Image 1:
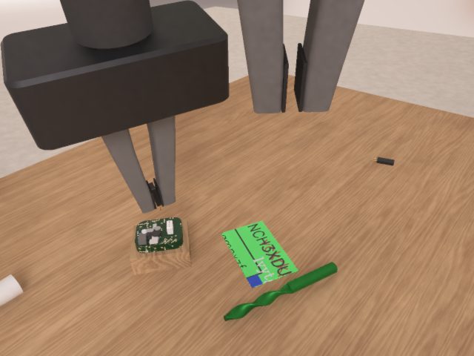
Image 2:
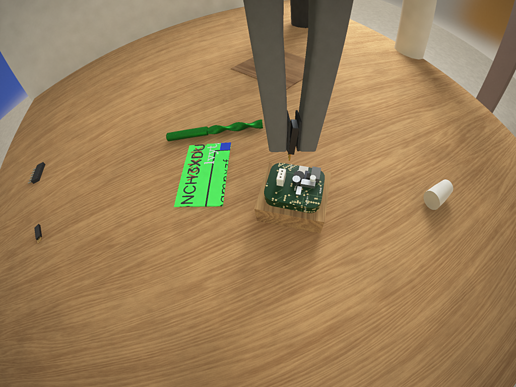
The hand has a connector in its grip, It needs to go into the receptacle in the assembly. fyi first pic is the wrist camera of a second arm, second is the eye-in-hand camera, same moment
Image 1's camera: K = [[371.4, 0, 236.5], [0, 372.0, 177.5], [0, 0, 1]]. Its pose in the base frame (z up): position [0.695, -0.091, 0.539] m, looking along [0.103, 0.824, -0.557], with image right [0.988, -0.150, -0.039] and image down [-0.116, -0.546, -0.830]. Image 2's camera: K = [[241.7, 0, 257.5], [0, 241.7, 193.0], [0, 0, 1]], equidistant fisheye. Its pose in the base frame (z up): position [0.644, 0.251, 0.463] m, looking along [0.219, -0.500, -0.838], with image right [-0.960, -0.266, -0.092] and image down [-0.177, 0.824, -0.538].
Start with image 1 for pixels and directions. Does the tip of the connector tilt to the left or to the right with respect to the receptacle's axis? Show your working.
Tip at [160, 208]
20 mm back along its center line: [153, 190]
If it were straight, that would be at [156, 188]
The difference has a component of 3.0 px to the left
At about 1.3 px/mm, that's 3.0 / 1.3 = 2.3 mm
Its top leans asin(2.3 / 20) = 7° that way, so its tip points to the right
Final answer: right
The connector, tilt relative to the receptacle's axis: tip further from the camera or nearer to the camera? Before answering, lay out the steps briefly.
If it were straight, the connector would be seen about 53° from end-on
It's seen about 47° from end-on
Its top leans 53 - 47 = 6° nearer to the camera, so its tip points further from the camera
Final answer: further
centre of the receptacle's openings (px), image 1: [169, 224]
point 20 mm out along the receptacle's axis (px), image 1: [165, 205]
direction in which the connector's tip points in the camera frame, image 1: [0.12, 0.73, 0.67]
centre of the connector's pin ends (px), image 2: [288, 157]
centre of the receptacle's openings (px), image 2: [281, 174]
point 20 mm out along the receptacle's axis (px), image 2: [280, 154]
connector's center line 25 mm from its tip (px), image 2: [294, 123]
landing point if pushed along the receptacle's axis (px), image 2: [288, 175]
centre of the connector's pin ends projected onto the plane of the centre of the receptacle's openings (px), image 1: [163, 224]
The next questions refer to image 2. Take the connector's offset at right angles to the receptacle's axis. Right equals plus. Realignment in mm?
-4.9 mm
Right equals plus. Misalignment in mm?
4.9 mm
